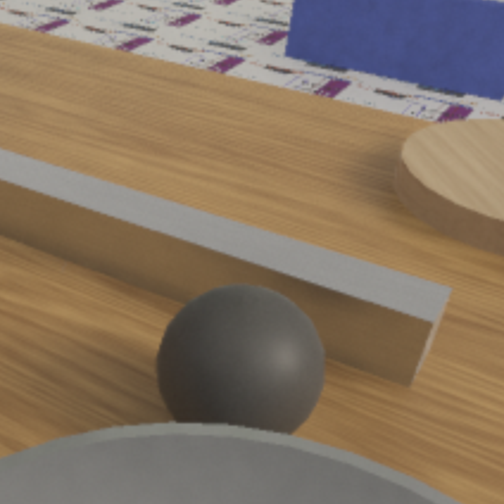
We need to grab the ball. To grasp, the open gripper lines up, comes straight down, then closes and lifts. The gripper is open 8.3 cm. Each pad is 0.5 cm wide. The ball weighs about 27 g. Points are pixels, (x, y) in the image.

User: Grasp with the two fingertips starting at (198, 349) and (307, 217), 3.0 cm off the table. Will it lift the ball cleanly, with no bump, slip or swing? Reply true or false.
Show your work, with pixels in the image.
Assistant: Way in: a finger hits the ball at (210, 319).
Answer: false
